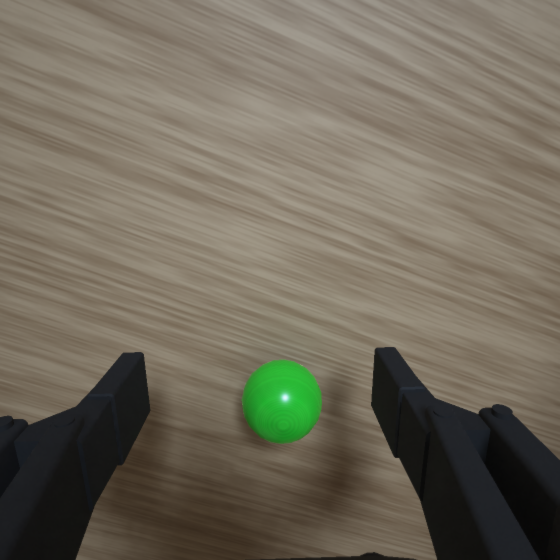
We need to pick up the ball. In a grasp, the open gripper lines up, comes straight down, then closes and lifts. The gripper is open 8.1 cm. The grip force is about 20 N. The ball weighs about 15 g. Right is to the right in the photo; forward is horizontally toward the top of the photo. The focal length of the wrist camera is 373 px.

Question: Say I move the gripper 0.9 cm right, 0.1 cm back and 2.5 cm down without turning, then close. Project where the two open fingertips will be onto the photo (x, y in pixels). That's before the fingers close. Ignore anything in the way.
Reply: (188, 352) and (377, 349)

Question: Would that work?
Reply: No

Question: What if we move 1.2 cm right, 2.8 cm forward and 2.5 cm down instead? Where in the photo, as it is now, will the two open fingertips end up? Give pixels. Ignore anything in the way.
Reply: (190, 287) and (390, 283)

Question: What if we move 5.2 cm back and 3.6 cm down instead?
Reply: (180, 437) and (346, 433)
